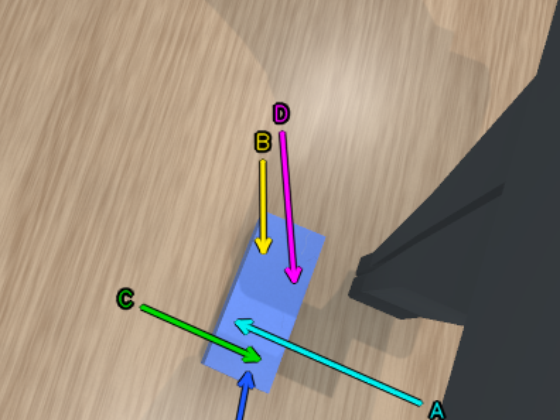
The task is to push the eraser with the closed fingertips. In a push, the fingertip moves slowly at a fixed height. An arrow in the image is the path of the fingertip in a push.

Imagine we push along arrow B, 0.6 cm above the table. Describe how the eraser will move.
It slides along with almost no turn.
